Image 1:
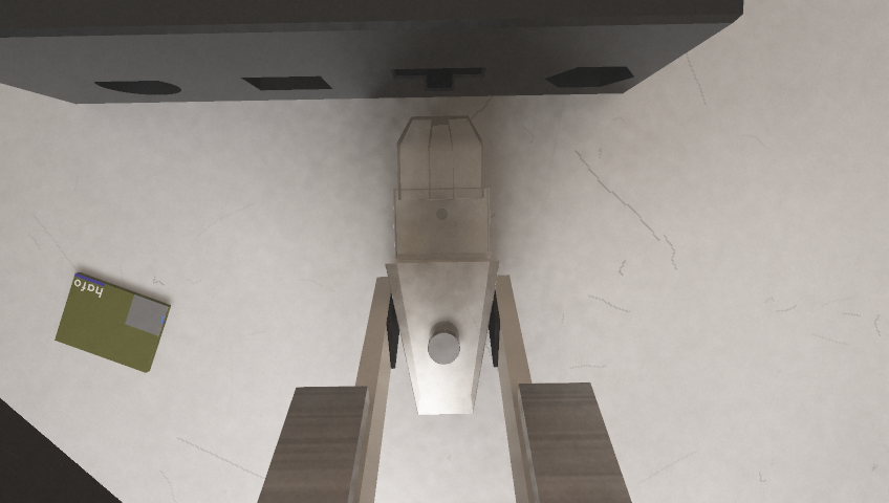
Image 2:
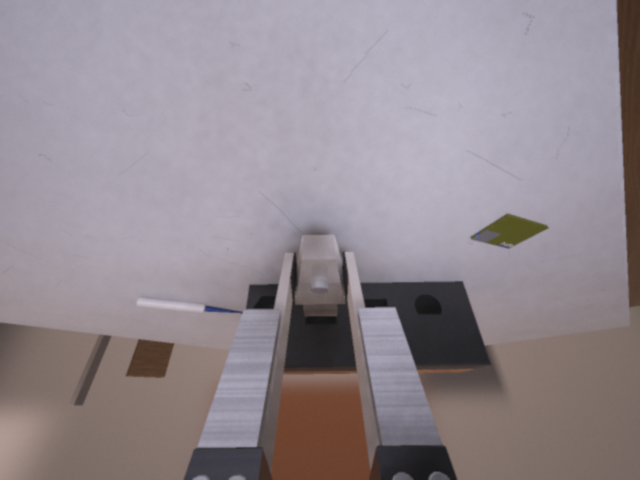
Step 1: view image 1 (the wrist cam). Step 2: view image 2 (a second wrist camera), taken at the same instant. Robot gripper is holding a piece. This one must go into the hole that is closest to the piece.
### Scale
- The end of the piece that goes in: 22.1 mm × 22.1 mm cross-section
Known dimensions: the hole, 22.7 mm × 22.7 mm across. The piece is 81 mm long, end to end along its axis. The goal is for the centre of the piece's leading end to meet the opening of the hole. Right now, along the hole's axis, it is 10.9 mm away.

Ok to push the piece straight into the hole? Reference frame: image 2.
Yes. It's lined up and straight, so guide it straight in.
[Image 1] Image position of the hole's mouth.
(439, 80)
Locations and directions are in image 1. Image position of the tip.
(439, 121)
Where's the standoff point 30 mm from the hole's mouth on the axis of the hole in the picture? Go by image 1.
(441, 190)
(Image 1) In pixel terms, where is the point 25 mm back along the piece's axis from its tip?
(441, 211)
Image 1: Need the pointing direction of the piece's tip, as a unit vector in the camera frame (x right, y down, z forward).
[-0.02, -1.00, -0.09]
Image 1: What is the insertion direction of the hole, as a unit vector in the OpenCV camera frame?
[-0.02, -1.00, -0.09]
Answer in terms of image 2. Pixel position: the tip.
(320, 303)
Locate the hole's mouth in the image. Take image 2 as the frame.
(321, 308)
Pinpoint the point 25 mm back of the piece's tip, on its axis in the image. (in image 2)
(320, 291)
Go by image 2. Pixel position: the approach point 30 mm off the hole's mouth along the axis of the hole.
(320, 294)
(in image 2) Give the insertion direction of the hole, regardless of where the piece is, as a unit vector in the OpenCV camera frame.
[0.01, 0.54, 0.84]
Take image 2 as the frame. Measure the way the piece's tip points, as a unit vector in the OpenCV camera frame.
[0.02, 0.54, 0.84]
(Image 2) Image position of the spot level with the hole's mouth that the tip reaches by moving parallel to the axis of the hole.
(320, 308)
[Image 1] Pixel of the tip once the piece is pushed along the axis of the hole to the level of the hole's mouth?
(439, 80)
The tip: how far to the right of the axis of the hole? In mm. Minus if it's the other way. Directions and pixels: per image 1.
0.0
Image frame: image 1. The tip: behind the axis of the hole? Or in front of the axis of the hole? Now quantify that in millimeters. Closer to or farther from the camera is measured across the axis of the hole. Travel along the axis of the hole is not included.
0.1 mm behind
